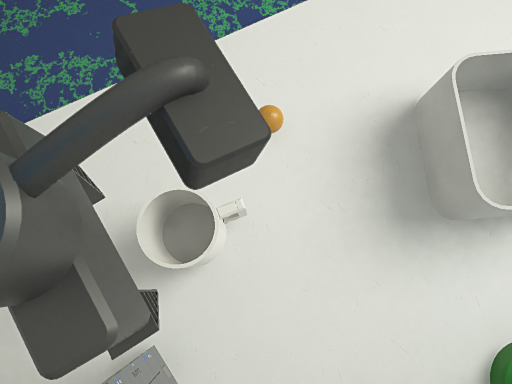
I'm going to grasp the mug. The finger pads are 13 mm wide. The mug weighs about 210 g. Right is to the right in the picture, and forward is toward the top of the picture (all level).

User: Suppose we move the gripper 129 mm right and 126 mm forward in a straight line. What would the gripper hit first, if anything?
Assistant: Nothing
